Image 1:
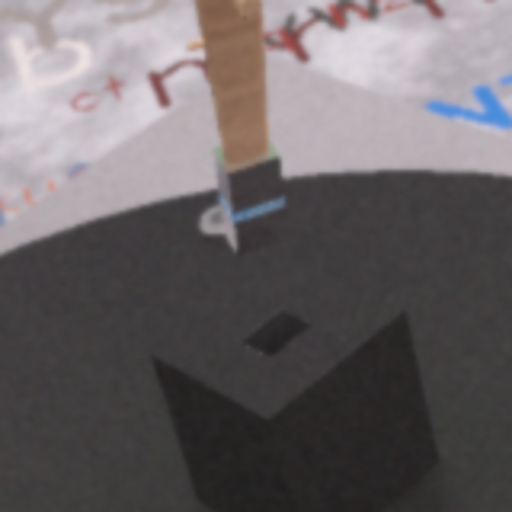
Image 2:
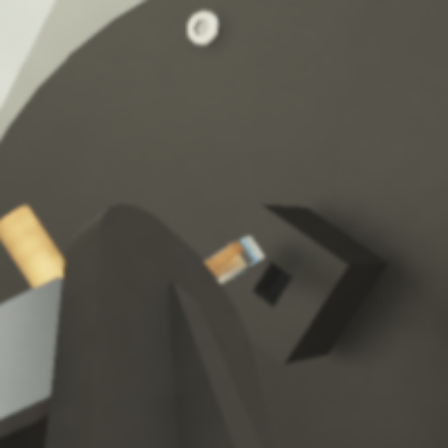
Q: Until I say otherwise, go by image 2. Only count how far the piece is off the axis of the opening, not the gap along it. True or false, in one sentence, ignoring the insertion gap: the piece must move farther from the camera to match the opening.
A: False, it must not move farther from the camera.

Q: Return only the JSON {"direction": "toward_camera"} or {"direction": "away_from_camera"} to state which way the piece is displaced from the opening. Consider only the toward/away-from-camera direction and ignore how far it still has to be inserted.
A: {"direction": "away_from_camera"}

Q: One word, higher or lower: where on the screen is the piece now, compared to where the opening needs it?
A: higher

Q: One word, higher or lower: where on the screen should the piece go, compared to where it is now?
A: lower

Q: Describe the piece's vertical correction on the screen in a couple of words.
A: Move it down

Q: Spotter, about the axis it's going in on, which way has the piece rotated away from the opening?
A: Clockwise

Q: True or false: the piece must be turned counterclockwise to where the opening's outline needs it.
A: True

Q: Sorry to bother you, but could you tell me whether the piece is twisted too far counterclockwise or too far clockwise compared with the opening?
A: Clockwise

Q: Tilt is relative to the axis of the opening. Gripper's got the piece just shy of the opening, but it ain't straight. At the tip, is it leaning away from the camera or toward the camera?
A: Away

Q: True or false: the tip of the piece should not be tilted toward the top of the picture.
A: True

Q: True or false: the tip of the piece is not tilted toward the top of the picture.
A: False

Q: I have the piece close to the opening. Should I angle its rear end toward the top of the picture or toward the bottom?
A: Top
